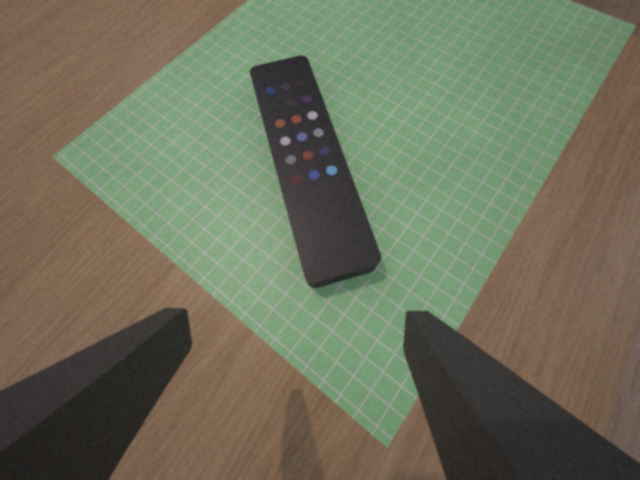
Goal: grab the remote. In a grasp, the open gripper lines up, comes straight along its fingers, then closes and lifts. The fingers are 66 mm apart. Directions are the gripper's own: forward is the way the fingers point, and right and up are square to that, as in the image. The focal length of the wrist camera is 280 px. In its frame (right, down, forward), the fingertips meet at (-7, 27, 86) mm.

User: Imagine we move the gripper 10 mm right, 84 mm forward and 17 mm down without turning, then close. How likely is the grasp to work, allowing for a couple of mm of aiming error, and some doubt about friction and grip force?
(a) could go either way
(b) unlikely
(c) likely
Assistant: a

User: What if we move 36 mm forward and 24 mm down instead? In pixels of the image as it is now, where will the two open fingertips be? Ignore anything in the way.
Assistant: (234, 328) and (379, 330)

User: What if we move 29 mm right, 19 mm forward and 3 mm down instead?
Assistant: (290, 306) and (469, 308)
